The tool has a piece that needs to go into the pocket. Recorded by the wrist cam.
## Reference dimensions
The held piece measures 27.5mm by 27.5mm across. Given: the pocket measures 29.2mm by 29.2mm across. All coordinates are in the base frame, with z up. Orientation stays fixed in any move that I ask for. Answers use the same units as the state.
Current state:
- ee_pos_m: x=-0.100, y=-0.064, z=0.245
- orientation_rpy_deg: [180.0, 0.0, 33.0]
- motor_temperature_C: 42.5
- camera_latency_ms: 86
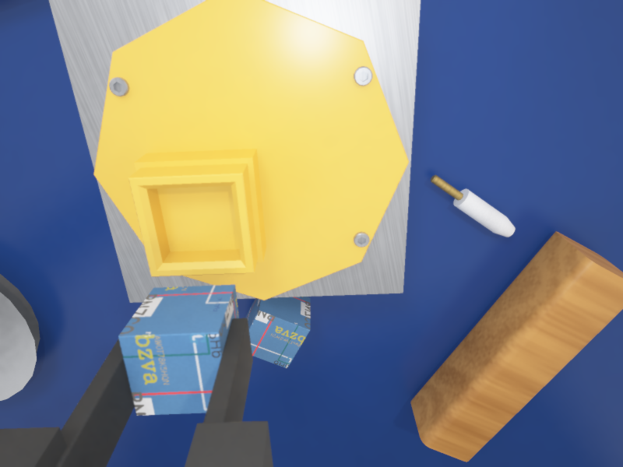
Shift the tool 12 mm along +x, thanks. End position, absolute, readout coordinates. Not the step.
x=-0.088, y=-0.064, z=0.245
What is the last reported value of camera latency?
86 ms
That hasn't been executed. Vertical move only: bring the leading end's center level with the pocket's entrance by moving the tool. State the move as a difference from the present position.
x=0.000, y=0.000, z=-0.016
